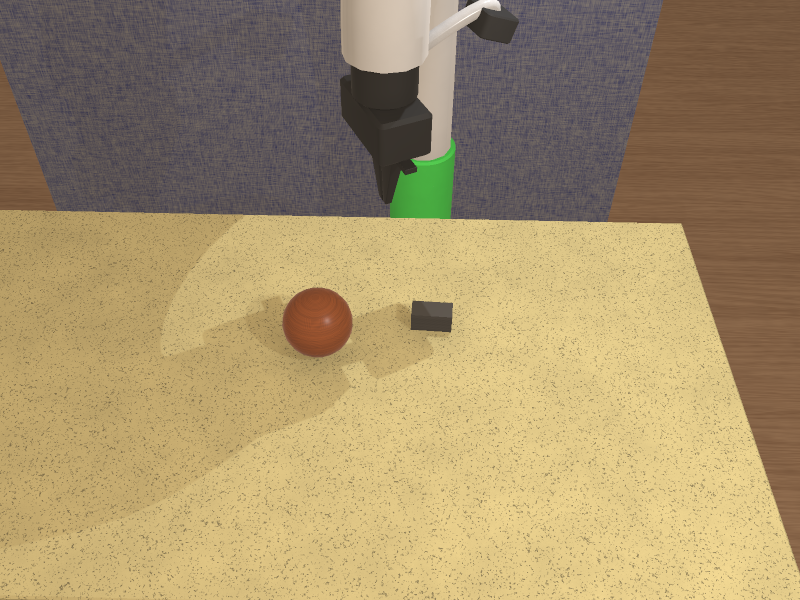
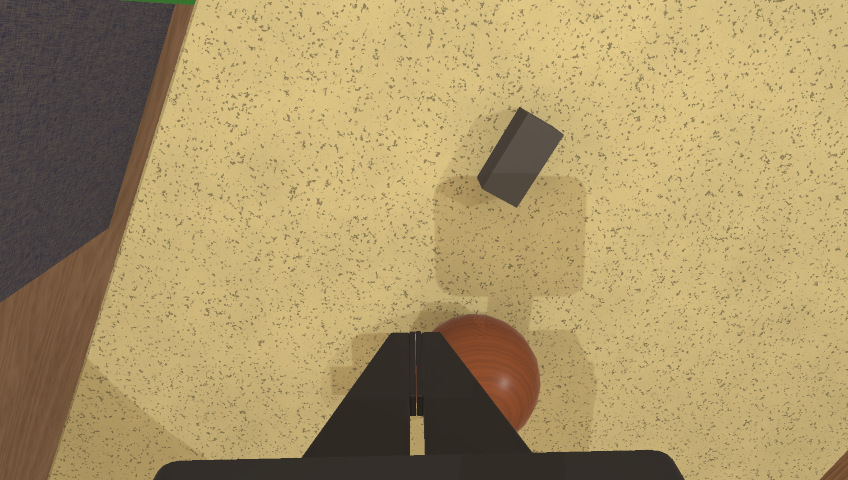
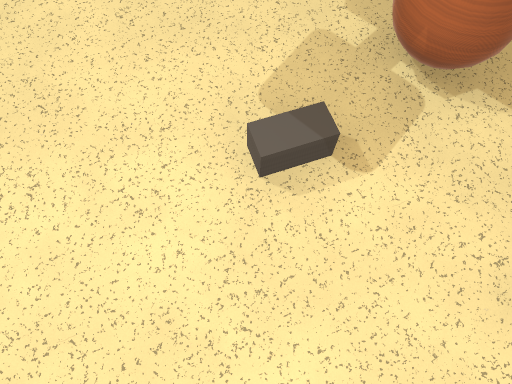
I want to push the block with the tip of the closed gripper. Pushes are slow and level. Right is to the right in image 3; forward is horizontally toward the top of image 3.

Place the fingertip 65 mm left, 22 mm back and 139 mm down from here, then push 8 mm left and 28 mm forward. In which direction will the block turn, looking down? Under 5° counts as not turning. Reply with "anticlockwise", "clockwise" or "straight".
clockwise
